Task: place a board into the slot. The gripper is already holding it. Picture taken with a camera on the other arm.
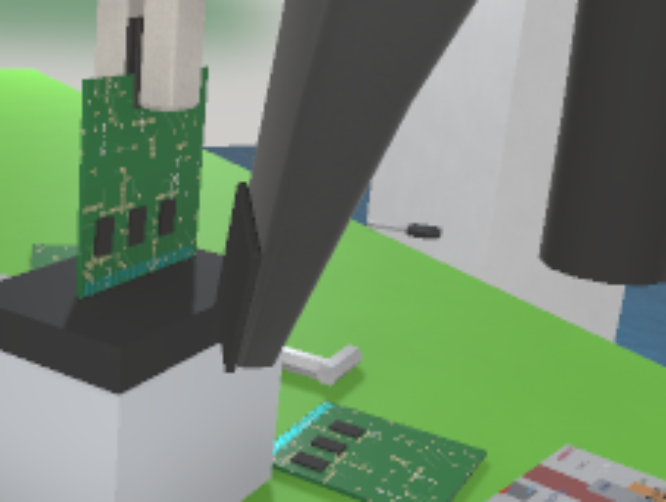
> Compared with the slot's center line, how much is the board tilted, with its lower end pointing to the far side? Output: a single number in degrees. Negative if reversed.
0
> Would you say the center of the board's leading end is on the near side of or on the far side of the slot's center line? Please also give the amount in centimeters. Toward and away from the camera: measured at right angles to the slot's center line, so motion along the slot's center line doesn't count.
Hard to tell from this view: somewhere between 0.90 cm to the near side and 0.20 cm to the far side. I'd look again from closer, or from another side.
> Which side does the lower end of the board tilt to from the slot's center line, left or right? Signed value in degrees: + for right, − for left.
0
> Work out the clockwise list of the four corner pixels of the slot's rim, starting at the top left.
(74, 298), (190, 254), (196, 256), (80, 300)
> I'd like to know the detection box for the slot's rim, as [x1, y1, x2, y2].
[74, 254, 196, 300]
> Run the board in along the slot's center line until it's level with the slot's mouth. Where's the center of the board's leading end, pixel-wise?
(140, 275)
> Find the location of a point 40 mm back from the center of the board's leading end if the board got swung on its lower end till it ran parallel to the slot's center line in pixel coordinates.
(147, 128)
